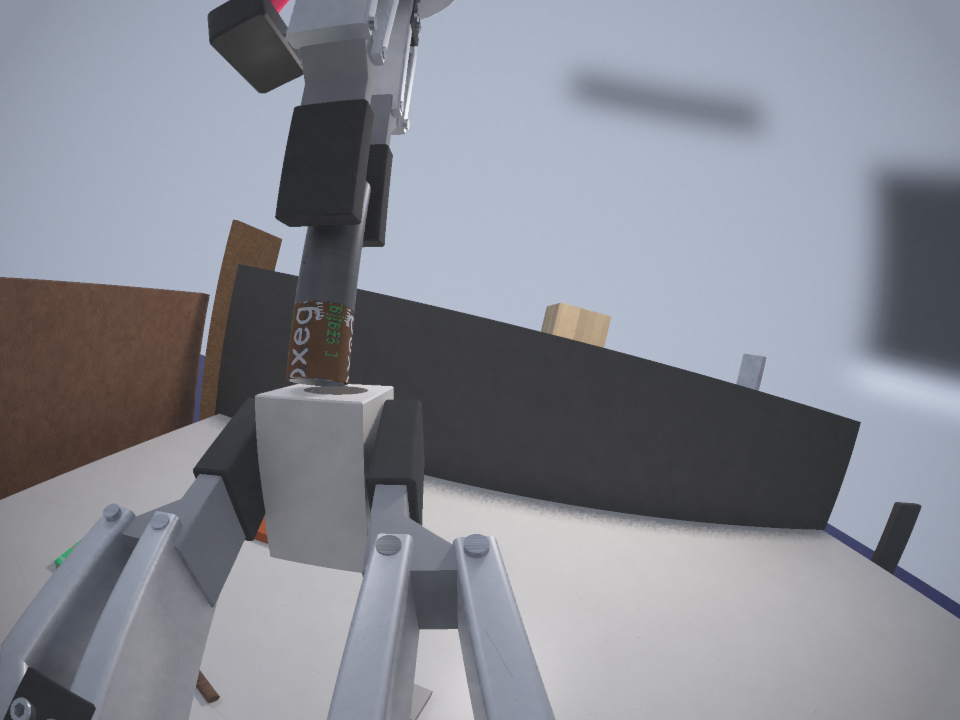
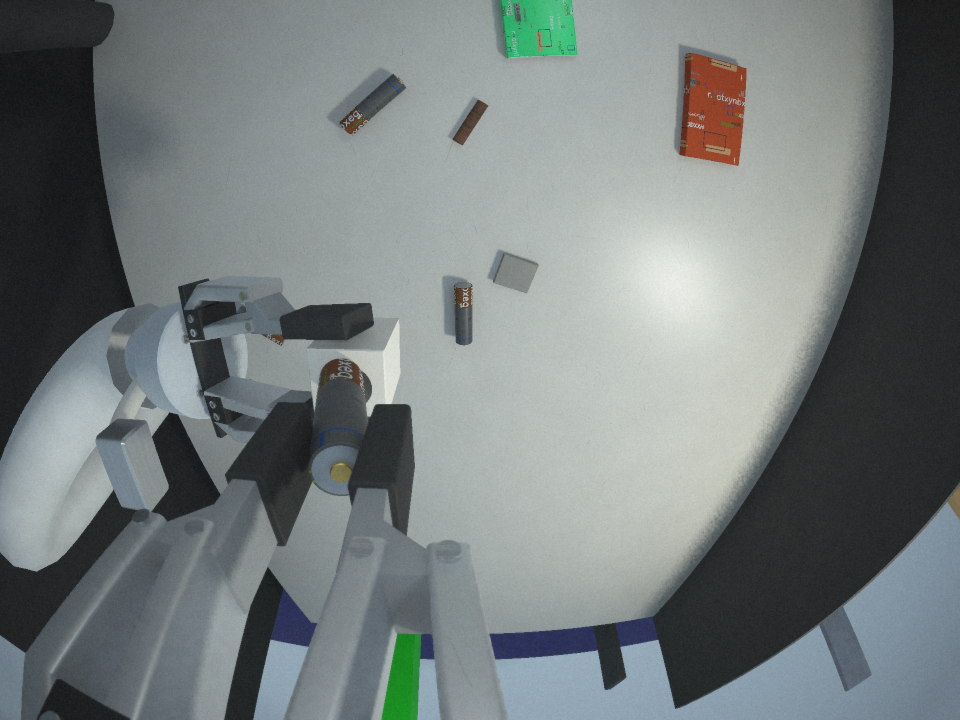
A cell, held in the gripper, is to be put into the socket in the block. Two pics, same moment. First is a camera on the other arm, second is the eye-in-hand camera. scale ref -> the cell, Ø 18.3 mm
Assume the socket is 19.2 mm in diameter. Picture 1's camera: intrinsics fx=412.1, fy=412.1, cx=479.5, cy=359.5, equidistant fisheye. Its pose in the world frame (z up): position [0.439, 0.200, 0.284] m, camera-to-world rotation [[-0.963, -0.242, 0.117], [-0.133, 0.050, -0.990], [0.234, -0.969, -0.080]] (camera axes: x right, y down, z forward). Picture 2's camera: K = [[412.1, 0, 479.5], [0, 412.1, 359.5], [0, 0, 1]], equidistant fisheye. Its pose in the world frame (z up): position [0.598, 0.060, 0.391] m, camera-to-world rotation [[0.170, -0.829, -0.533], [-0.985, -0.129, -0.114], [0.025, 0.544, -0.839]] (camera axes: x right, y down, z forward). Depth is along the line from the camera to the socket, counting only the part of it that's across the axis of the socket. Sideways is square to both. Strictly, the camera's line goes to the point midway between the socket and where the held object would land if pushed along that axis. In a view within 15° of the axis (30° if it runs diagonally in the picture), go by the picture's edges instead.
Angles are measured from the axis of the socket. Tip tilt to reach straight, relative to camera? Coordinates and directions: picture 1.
13° away from the camera.
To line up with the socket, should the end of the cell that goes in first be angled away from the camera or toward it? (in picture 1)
away
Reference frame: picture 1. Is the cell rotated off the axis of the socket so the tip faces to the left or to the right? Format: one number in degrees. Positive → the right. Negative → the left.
-4
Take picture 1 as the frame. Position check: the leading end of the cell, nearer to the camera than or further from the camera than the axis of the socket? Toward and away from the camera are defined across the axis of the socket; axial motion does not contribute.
Nearer
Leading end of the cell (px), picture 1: (317, 382)
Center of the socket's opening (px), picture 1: (335, 389)
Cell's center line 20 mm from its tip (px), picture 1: (323, 315)
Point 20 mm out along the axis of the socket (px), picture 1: (337, 320)
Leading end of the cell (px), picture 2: (341, 378)
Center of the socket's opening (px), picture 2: (350, 387)
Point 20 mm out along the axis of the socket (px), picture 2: (338, 410)
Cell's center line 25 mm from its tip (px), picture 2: (340, 405)
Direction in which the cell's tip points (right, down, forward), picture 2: [-0.30, -0.34, 0.89]
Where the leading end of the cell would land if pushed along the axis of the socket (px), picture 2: (342, 376)
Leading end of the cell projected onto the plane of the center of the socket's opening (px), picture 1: (317, 390)
